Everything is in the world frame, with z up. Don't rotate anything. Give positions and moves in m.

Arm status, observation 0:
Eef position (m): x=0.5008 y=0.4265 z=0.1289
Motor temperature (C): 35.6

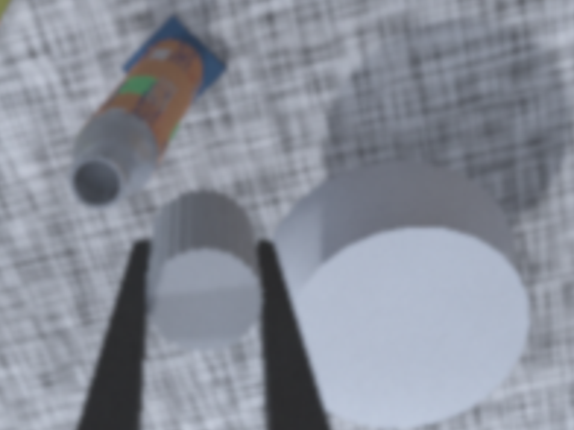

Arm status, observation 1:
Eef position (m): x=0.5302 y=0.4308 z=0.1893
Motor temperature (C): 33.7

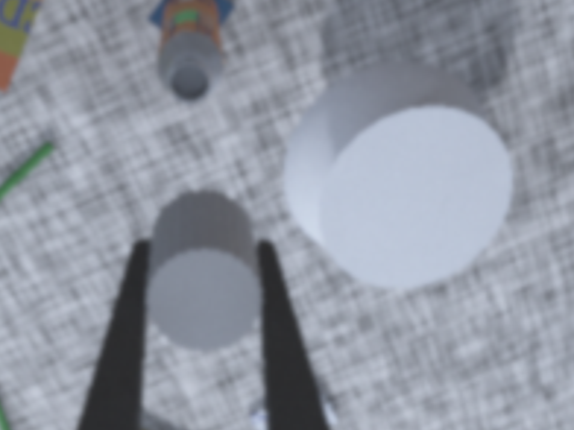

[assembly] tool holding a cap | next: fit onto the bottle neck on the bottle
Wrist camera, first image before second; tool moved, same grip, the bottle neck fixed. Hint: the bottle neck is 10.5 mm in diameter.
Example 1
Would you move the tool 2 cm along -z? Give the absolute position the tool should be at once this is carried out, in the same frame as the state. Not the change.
x=0.5302 y=0.4308 z=0.1693
